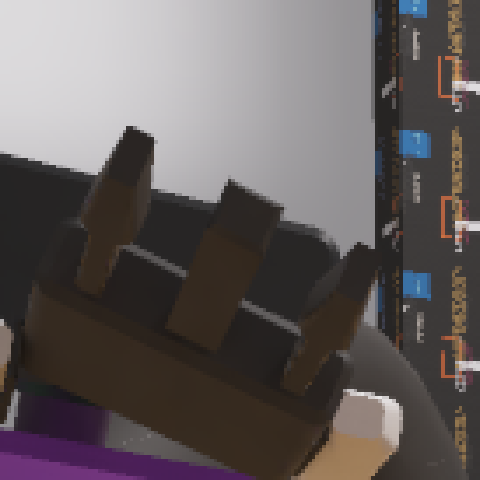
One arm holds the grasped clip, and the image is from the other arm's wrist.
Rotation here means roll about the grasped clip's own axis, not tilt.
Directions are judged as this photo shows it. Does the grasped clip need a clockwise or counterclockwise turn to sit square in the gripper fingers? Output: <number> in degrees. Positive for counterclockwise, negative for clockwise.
15.7

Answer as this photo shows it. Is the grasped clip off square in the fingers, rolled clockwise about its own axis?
Yes
